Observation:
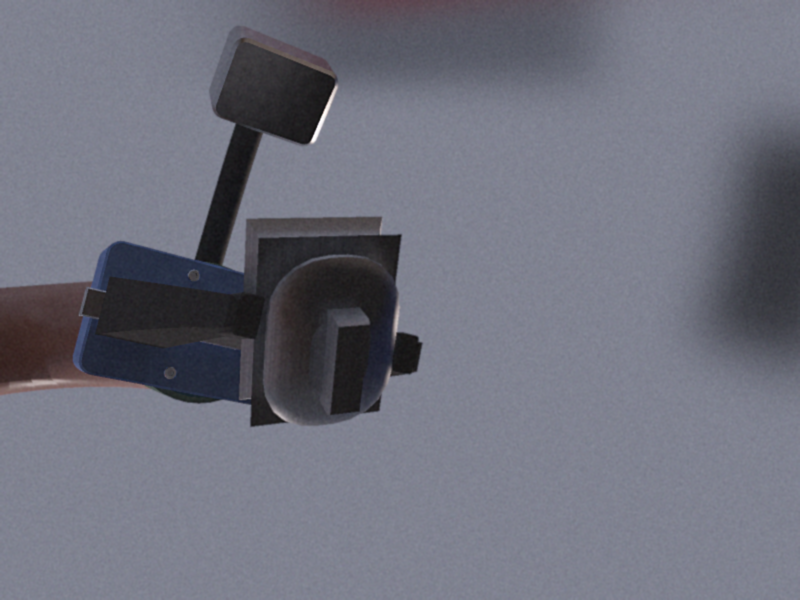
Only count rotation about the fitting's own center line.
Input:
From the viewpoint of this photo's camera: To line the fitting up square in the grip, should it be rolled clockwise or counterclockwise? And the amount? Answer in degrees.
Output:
clockwise, 16.8°
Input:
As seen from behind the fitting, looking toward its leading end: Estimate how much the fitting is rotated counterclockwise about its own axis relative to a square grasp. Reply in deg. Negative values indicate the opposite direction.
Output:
-16.8
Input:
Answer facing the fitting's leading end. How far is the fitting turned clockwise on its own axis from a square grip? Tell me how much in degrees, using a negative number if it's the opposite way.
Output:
-16.8
